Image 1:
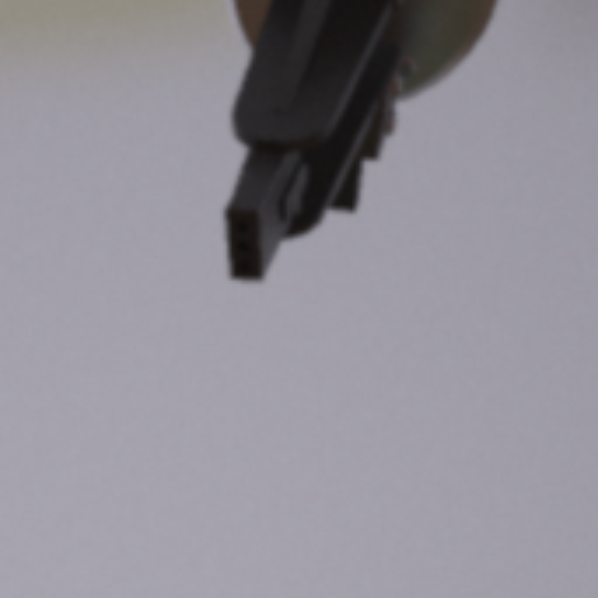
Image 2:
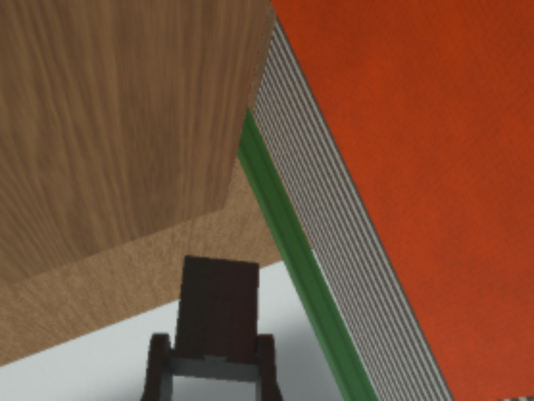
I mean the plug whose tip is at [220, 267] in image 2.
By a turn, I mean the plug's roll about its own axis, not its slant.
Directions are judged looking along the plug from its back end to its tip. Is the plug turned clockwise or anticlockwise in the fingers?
clockwise

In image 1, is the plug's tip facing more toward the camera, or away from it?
toward

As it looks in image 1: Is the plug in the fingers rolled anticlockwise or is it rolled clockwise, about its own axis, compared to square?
anticlockwise

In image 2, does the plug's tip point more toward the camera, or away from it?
away

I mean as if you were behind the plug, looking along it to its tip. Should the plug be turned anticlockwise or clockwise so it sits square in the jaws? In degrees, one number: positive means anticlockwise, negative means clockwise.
6

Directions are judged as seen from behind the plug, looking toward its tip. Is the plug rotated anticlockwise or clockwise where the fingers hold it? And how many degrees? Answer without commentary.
clockwise, 6 degrees
